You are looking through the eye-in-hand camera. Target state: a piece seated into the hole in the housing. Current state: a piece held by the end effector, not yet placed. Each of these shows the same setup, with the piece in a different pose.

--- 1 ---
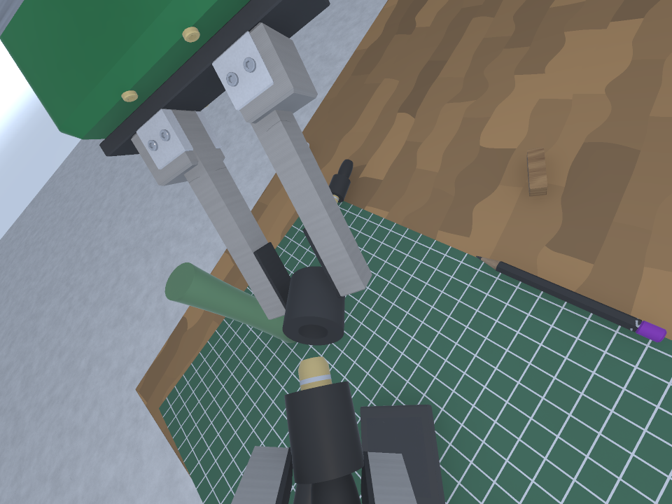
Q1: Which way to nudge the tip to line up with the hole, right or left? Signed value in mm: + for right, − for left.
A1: -0.6
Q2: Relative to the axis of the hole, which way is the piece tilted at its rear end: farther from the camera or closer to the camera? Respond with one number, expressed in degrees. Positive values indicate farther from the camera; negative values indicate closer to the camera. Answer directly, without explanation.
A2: 15
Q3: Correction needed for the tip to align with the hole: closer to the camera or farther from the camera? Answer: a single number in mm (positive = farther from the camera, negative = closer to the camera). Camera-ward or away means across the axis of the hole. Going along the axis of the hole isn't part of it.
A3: 3.9
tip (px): (312, 359)
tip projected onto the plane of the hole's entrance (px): (315, 327)
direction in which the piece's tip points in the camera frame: [-0.20, -0.89, 0.42]

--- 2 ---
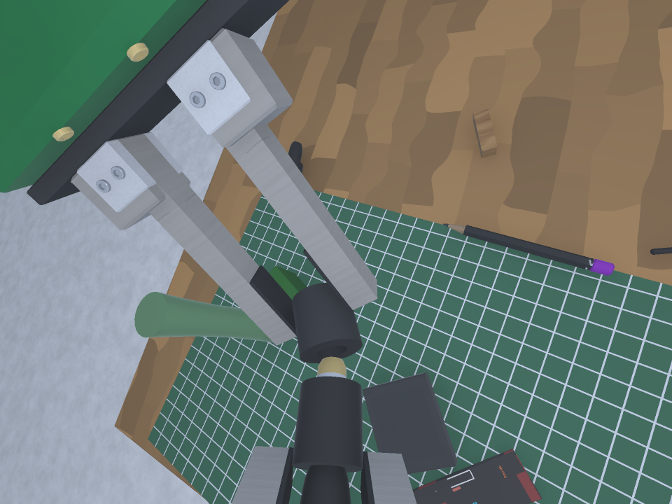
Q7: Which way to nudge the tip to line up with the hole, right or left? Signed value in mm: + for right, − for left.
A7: 0.4
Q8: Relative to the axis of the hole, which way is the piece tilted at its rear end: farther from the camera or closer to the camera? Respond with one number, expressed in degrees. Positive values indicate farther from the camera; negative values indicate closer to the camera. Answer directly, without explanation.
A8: -6
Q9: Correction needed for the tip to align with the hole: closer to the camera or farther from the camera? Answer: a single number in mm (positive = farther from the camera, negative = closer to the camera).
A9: -3.9
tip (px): (332, 361)
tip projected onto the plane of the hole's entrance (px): (331, 355)
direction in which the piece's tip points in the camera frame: [0.04, -0.75, 0.66]

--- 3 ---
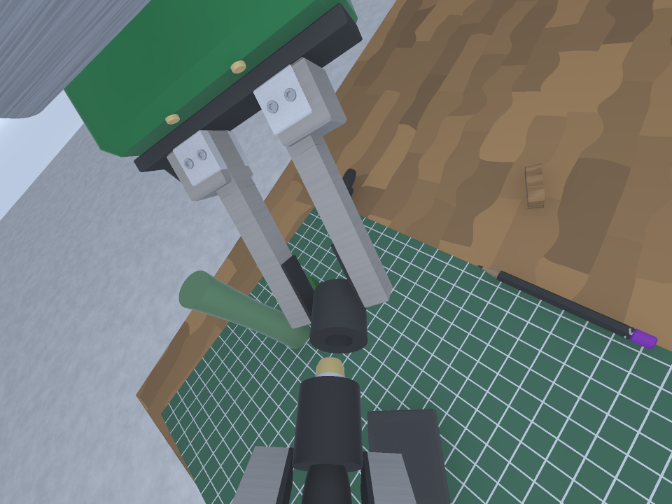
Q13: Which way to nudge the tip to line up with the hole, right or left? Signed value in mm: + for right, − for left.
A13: 3.1
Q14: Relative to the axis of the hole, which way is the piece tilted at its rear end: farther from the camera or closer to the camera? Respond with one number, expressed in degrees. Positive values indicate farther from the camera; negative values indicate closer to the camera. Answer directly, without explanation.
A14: -1
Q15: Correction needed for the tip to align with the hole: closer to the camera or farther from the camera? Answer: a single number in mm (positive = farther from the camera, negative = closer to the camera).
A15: 3.1
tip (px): (330, 361)
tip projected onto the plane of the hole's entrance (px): (331, 337)
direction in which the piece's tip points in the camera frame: [0.01, -0.73, 0.68]

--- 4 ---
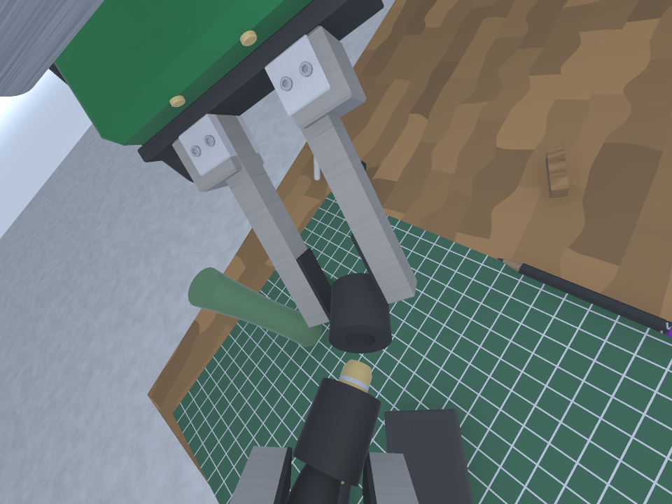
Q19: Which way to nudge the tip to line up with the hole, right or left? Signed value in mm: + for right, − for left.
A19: 0.2
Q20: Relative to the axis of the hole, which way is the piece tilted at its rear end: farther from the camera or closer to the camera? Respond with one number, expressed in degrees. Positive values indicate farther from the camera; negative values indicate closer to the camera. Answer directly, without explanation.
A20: 8
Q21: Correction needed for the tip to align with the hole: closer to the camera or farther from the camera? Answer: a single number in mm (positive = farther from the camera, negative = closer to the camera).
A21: -0.3
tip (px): (360, 364)
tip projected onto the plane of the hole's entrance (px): (359, 340)
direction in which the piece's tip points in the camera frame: [0.37, -0.79, 0.49]

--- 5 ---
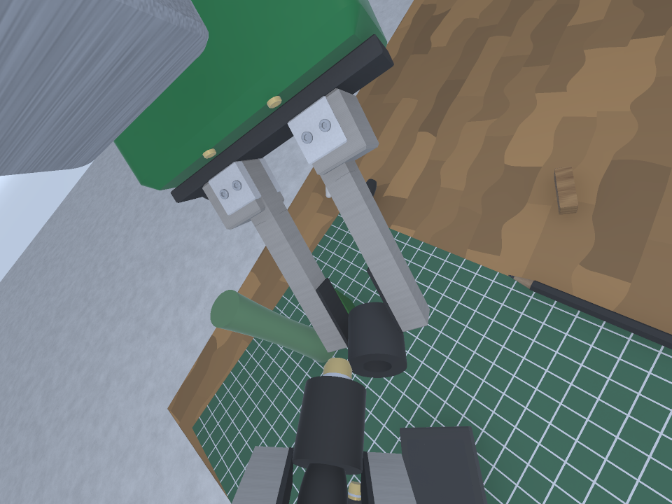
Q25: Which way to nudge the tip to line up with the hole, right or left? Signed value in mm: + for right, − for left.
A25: 15.7
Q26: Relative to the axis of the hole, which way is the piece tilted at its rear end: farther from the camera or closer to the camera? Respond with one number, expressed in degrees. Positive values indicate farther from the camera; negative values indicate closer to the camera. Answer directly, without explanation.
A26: 0
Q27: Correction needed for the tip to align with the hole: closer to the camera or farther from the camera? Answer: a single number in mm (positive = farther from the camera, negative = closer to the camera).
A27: 9.6
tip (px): (338, 362)
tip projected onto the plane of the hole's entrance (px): (339, 356)
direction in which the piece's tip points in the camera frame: [0.12, -0.73, 0.67]

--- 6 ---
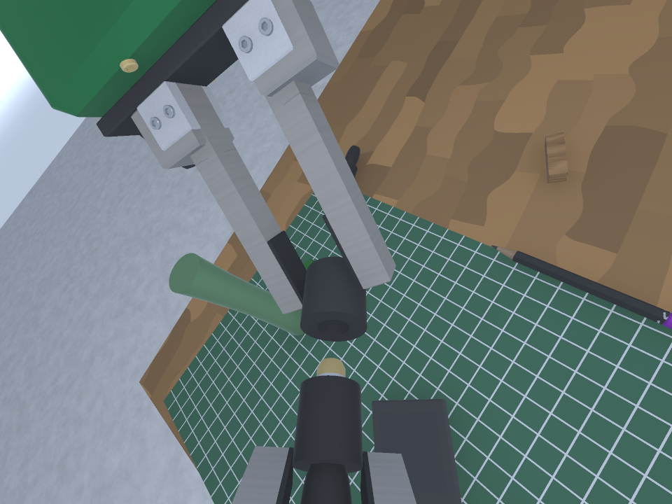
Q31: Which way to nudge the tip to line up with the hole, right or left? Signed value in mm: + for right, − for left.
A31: 0.1
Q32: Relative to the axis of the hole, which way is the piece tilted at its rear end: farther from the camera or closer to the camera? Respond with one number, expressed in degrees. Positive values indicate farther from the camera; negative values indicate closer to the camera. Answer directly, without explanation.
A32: -5
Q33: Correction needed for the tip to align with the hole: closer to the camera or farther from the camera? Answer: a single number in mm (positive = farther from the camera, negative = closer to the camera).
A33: -17.1
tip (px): (331, 362)
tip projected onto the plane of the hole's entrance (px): (332, 346)
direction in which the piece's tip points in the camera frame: [0.03, -0.71, 0.70]

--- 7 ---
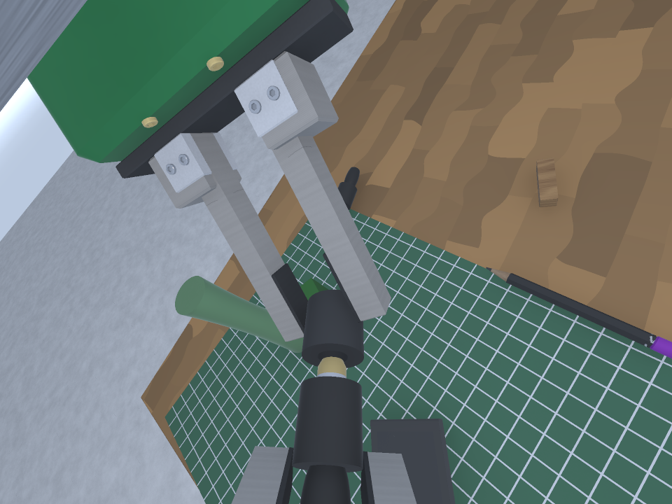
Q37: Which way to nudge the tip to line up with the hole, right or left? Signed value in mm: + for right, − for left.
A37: 0.0
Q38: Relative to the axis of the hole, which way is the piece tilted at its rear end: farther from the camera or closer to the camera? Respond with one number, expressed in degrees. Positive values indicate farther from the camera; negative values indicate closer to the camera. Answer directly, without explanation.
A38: 0
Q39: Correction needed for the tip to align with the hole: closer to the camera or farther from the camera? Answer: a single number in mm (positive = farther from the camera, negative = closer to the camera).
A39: 0.0
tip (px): (332, 361)
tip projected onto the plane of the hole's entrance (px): (332, 357)
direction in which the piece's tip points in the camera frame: [0.04, -0.75, 0.66]

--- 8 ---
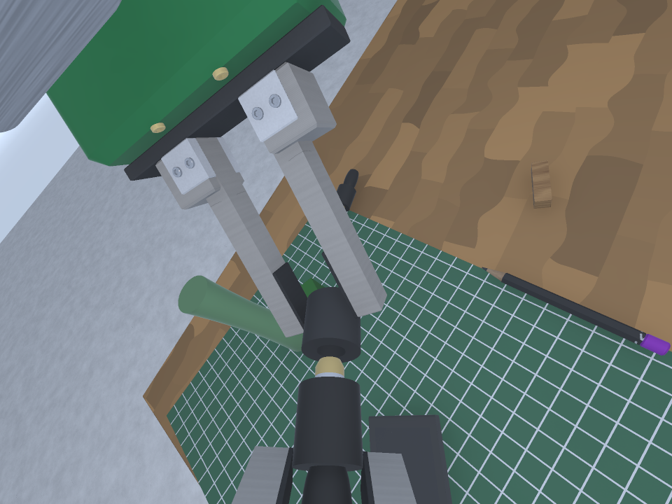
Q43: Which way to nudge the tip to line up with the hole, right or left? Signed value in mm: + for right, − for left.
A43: 0.3
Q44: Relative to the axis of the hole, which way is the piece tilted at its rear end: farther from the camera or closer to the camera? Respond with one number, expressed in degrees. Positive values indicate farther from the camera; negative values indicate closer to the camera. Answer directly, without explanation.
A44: 1
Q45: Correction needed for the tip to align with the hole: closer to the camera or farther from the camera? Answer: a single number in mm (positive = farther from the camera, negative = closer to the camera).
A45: 4.3
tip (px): (329, 360)
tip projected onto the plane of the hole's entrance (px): (330, 346)
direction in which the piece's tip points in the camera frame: [0.01, -0.76, 0.65]
